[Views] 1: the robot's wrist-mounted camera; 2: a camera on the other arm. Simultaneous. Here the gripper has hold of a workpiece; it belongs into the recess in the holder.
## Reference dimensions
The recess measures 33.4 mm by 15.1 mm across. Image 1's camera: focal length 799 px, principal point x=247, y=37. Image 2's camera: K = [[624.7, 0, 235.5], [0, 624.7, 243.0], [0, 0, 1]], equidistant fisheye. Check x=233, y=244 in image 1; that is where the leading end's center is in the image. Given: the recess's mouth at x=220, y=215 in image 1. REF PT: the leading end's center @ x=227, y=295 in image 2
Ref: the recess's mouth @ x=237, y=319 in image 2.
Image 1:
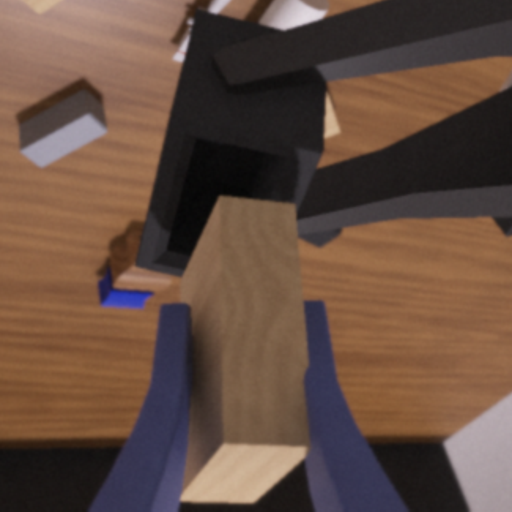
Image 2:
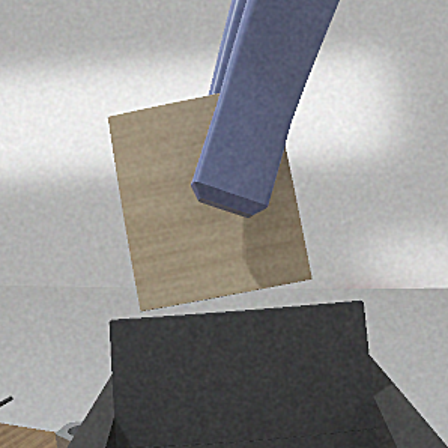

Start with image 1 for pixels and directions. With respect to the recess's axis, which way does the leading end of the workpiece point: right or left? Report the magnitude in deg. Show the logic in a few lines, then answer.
Leading end at x=233, y=244
30 mm back along its center line: x=238, y=430
If it were straight, that would be at x=209, y=418
The difference has a component of 32.1 px right
At about 6.84 px/mm, that's 32.1 / 6.84 = 4.7 mm
Its tail end leans asin(4.7 / 30) = 9° that way, so its leading end points left
=> left, 9°

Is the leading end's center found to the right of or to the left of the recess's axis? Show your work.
Leading end at x=233, y=244, recess at x=220, y=215
Gap along the axis ≈ 4.2 mm
Pushed straight in, it lands at x=236, y=224
Its miss has a component of 17.8 px right
Scale that way ≈ 5.67 px/mm
Offset = 17.8 / 5.67 = 3.1 mm
=> right

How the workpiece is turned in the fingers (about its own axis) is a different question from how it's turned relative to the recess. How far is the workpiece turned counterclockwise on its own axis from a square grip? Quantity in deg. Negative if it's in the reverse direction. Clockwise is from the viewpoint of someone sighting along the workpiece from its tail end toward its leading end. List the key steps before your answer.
Across its leading end, its midline runs from x=198, y=241 to x=268, y=247
Square in the fingers, that would run from x=197, y=245 to x=269, y=243
So it's rolled about 15° clockwise
=> -15

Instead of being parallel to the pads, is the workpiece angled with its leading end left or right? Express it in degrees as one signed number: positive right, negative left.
-1

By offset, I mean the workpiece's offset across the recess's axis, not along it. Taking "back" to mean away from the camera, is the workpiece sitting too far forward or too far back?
too far back

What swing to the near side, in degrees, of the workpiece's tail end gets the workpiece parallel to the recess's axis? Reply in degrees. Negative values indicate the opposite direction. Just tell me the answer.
+8

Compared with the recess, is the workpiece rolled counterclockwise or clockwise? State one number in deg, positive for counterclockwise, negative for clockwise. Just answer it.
-3

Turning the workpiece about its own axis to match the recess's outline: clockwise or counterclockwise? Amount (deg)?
counterclockwise, 3°
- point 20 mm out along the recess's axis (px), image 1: x=203, y=319
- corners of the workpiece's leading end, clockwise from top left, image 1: x=219, y=195, x=294, y=203, x=245, y=285, x=180, y=280
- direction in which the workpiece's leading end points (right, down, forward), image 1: [-0.04, -0.75, 0.66]
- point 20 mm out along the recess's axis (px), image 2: x=229, y=217
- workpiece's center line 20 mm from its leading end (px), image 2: x=207, y=189
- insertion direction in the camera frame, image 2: [0.08, 0.97, -0.24]
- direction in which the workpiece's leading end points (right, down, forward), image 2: [0.19, 0.98, -0.07]
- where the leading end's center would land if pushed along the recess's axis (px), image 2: x=229, y=317

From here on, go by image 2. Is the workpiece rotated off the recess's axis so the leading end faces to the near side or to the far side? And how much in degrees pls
far side, 10°
